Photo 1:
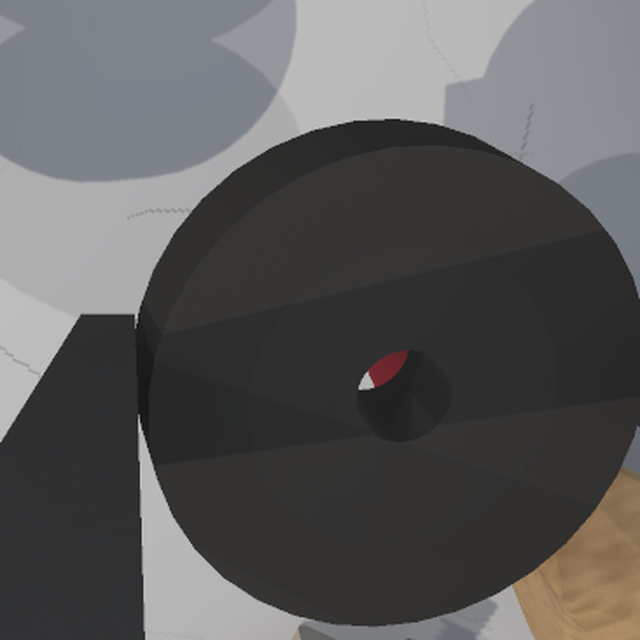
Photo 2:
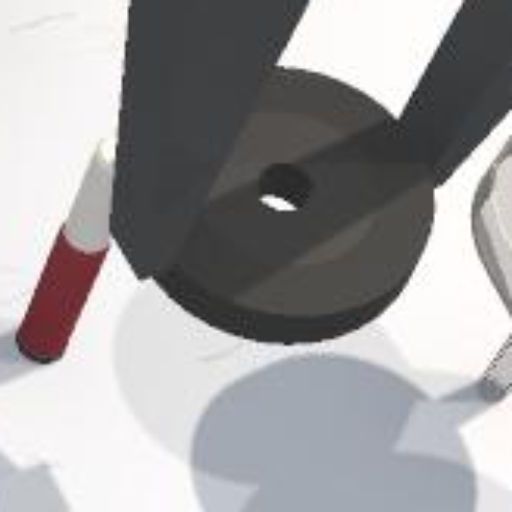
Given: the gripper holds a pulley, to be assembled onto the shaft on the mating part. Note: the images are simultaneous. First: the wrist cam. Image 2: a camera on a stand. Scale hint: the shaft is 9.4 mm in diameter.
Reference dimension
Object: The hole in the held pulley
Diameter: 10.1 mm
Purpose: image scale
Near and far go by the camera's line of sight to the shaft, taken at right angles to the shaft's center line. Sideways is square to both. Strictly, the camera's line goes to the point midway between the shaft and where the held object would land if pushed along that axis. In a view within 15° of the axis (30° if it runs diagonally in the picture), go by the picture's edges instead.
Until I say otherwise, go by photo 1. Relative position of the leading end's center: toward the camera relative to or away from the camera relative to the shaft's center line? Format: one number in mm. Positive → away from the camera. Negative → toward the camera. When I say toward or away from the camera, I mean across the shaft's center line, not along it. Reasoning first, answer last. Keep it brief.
Photo 1: leading end at (365, 347), shaft at (487, 525)
Photo 2: leading end at (272, 219), shaft at (120, 152)
Let g be the gap along the axis, d the offset away from photo 1's camera, and s the offset to the right in photo 1
s ≈ -3.2 mm
In photo 1 it looks -21.0 mm out along the axis: 0.61 g + 0.79 d + 0.01 s = -21.0
In photo 2 it looks 29.9 mm across the axis (right is positive): -0.96 d - 0.29 s = 29.9
Solving: g = 4.7 mm, d = -30.2 mm
Final answer: -30.2
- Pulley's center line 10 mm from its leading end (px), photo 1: (399, 390)
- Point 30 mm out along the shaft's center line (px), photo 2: (163, 50)
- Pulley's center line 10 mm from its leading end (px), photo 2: (283, 190)
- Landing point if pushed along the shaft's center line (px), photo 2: (263, 235)
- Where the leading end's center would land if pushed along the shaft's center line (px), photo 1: (356, 328)
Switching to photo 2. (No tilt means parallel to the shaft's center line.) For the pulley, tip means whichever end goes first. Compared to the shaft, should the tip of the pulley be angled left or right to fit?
Left.
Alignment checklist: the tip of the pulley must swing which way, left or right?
left
